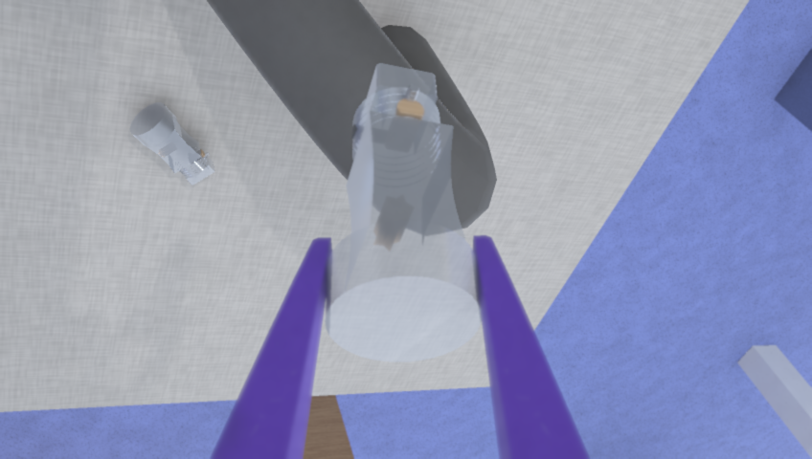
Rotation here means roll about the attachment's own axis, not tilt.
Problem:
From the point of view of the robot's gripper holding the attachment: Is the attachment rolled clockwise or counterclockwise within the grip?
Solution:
clockwise
